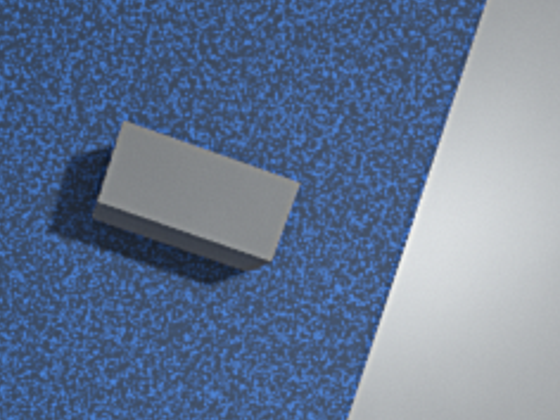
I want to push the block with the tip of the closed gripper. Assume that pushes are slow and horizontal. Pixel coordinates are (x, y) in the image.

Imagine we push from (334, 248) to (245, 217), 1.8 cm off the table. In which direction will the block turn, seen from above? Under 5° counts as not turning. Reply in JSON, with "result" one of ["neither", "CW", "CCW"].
{"result": "neither"}
